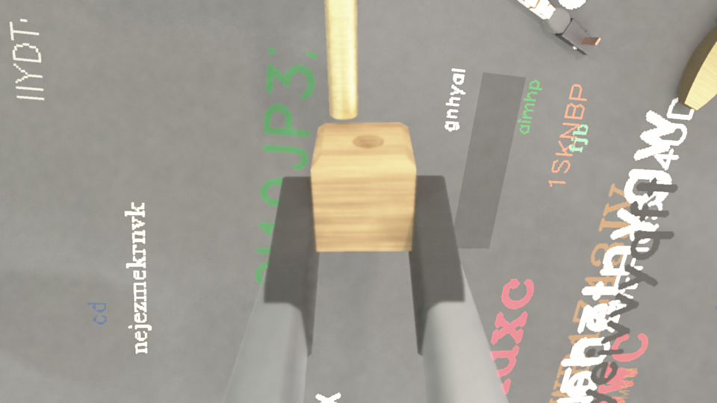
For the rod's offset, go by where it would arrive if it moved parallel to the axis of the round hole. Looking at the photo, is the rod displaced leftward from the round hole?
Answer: Yes

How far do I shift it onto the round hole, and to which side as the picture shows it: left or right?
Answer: 6 mm to the right

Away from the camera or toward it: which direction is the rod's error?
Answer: Away from the camera.
